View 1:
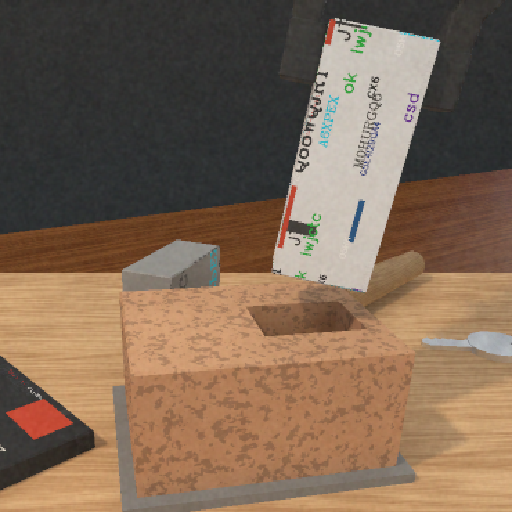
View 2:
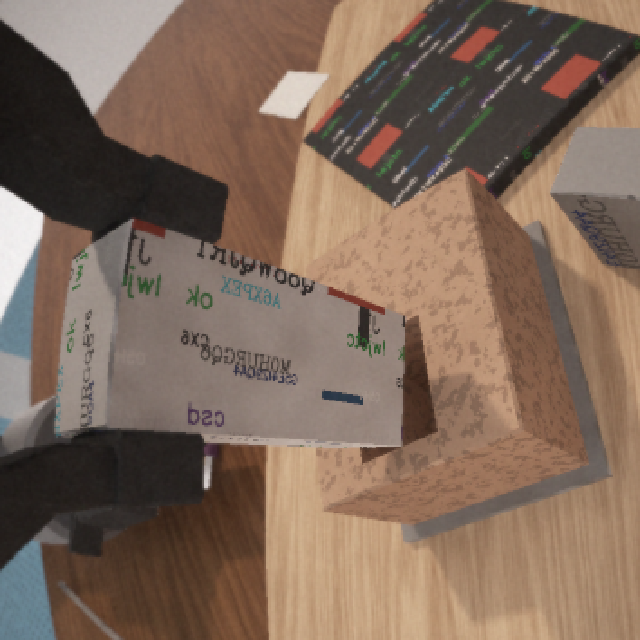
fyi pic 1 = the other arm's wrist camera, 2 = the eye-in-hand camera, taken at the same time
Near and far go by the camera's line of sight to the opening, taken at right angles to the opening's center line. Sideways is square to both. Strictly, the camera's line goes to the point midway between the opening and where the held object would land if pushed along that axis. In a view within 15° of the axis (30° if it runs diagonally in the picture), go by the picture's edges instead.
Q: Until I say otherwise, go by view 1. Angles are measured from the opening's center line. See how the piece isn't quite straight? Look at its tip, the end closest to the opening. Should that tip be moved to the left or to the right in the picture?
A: Right

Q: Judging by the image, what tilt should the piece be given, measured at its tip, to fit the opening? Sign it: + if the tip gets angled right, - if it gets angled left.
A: 9°

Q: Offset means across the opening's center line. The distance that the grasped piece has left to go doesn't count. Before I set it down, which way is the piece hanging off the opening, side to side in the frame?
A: Right

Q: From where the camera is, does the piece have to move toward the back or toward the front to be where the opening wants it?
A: front

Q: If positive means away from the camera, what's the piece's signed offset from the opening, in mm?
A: +5.1 mm

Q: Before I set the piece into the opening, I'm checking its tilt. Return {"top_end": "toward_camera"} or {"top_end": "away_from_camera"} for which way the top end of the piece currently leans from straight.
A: {"top_end": "away_from_camera"}
